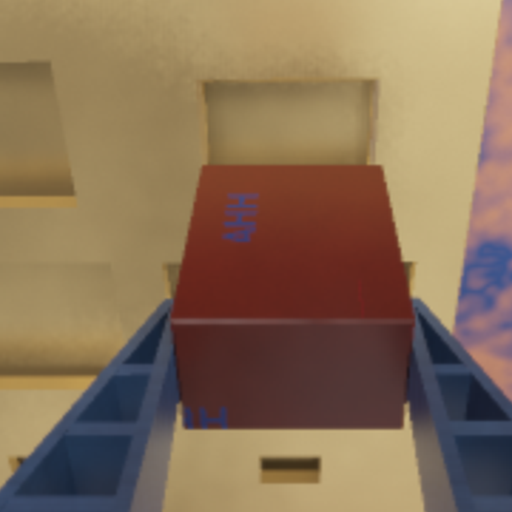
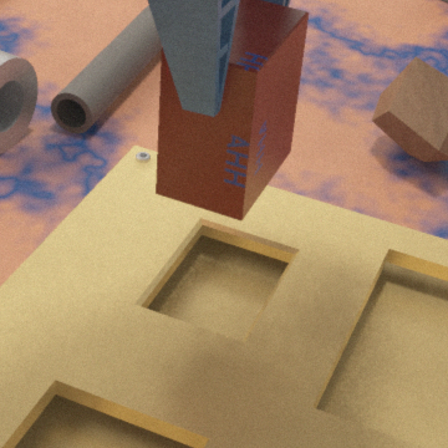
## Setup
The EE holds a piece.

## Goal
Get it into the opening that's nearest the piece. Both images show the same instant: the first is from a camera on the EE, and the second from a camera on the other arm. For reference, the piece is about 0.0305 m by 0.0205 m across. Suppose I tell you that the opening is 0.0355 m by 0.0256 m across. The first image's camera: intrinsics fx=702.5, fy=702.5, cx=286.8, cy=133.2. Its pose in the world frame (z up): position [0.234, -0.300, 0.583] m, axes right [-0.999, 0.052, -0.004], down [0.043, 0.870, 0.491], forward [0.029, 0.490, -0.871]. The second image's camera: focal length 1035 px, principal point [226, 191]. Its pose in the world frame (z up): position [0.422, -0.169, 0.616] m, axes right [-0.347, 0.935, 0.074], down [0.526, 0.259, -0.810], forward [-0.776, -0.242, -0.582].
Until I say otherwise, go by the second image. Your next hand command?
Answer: It's lined up and straight, so push it straight in.
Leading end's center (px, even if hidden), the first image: [292, 213]
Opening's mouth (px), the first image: [288, 137]
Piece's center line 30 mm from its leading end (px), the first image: [292, 340]
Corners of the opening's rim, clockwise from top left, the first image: [201, 84], [374, 83], [368, 187], [208, 188]
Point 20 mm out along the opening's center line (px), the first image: [287, 190]
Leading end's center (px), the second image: [225, 173]
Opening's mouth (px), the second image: [220, 275]
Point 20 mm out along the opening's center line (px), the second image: [227, 210]
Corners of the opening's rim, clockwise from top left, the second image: [202, 221], [294, 250], [241, 338], [140, 303]
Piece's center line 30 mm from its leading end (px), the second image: [236, 56]
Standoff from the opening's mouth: 29 mm
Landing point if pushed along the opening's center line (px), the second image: [216, 272]
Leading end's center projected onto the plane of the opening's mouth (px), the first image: [291, 131]
